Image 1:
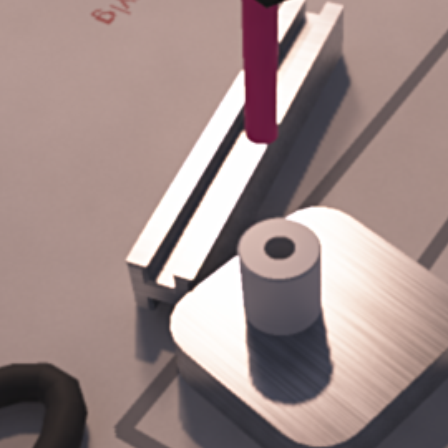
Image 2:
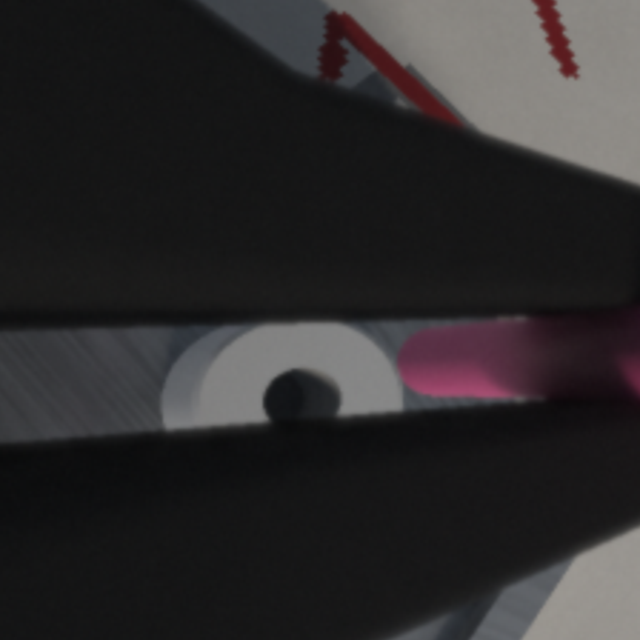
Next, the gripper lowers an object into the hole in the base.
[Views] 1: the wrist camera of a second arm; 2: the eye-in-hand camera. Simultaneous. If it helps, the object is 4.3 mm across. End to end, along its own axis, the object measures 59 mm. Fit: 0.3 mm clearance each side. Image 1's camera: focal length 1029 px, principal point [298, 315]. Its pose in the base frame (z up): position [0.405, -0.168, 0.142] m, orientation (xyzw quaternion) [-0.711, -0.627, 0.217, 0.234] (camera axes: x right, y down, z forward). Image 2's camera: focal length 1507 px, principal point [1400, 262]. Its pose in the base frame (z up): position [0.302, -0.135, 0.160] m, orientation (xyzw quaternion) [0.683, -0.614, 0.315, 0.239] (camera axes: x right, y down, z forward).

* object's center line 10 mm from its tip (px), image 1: [260, 72]
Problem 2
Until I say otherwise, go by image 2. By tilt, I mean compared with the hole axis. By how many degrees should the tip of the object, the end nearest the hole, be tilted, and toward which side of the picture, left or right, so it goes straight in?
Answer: 2° to the left
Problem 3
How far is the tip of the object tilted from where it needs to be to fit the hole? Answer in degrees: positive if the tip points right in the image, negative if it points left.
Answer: +2°
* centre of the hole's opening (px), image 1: [279, 247]
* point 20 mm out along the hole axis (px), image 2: [372, 400]
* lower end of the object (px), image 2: [437, 361]
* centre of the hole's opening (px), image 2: [302, 400]
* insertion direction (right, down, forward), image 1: [0.01, 0.61, 0.80]
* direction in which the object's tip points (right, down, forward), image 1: [-0.02, 0.62, 0.79]
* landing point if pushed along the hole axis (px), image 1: [268, 262]
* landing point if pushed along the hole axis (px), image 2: [338, 366]
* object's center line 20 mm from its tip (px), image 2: [527, 357]
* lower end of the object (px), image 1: [261, 134]
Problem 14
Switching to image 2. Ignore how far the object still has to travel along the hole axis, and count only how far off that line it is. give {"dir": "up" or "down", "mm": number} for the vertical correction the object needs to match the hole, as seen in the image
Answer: {"dir": "down", "mm": 2.5}
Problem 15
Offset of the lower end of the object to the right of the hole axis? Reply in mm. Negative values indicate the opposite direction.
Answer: 2.1
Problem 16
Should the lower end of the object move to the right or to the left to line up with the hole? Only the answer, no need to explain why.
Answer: left
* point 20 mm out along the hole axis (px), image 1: [275, 151]
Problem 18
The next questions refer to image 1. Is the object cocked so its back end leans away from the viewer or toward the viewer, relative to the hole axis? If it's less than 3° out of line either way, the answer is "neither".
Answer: neither
